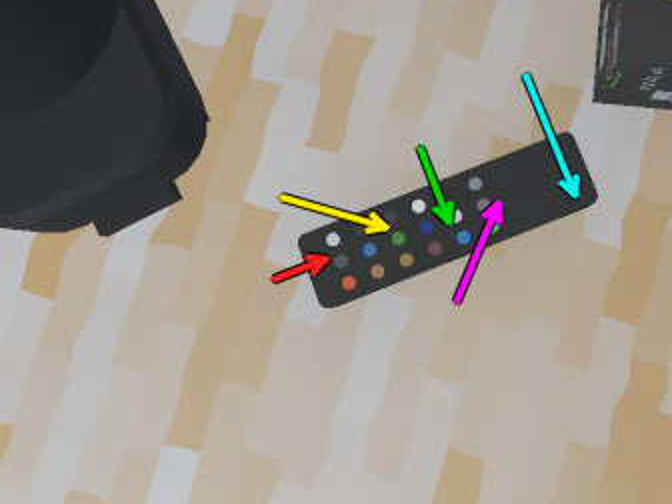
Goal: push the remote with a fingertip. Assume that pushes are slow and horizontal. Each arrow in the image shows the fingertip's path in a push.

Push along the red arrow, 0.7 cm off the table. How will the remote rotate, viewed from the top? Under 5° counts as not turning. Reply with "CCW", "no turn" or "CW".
no turn
